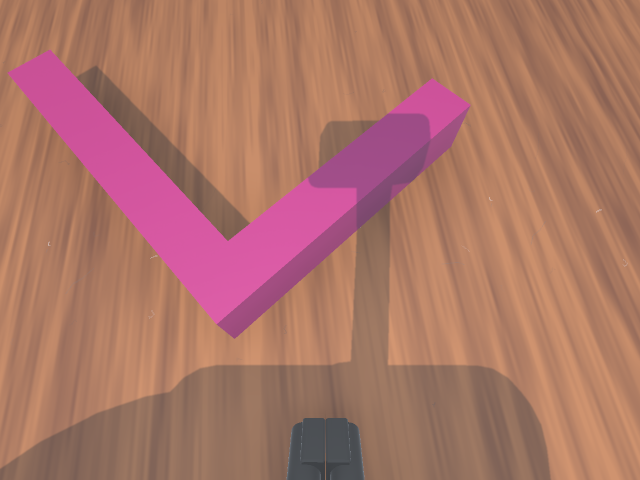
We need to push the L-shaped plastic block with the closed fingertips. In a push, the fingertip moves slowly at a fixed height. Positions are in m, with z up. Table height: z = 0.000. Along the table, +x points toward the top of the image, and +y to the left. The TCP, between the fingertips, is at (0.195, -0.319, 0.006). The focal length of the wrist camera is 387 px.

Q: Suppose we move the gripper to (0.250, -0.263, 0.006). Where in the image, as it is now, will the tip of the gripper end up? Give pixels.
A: (190, 285)

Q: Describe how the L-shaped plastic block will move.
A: It slides, and turns clockwise by about 15° (seen from above).
